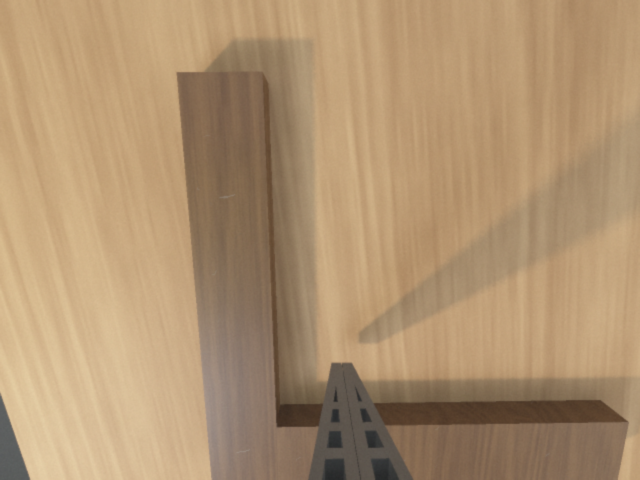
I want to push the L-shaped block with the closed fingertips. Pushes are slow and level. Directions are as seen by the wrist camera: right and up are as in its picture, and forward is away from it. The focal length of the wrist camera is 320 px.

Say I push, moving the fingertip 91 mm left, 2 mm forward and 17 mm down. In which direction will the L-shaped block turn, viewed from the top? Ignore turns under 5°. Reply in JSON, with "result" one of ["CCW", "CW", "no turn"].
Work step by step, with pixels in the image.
The push goes from [341, 368] to [126, 405].
In the image, it goes mostly left.
The center of mass is at [340, 369].
The push's line passes through the center of mass.
Pushing left, through the center of mass, slides it with almost no turn.
Answer: {"result": "no turn"}

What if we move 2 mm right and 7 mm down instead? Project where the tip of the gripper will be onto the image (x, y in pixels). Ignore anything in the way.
[346, 383]

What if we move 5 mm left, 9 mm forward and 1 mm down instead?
[329, 361]
